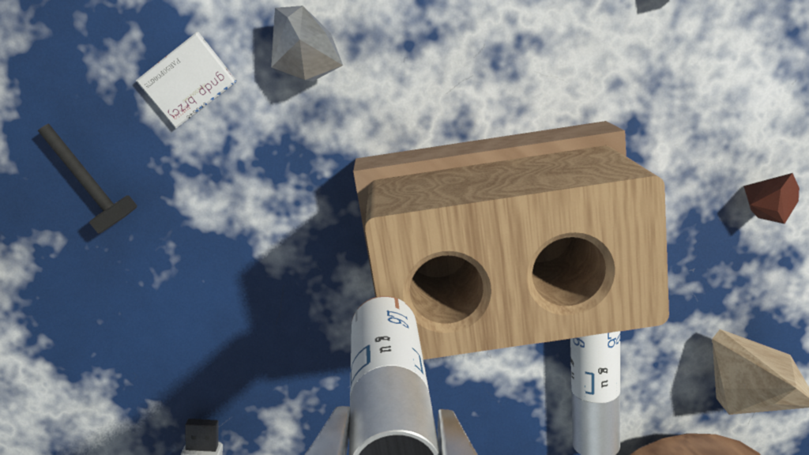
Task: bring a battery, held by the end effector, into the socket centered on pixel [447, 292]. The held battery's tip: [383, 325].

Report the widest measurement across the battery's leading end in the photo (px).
64
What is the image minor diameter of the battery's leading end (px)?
58
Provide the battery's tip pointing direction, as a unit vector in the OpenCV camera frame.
[-0.06, -0.30, 0.95]
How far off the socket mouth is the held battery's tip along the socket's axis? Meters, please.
0.0024 m
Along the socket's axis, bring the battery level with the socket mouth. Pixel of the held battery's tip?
[383, 321]
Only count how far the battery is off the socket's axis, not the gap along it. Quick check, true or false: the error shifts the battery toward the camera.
False
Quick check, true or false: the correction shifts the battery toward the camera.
True
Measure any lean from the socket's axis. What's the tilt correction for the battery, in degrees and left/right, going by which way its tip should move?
2° right
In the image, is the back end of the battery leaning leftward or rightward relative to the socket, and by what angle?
Rightward, 2°
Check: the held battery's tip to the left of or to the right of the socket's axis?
left
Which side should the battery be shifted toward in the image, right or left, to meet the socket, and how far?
Right, 18.8 mm
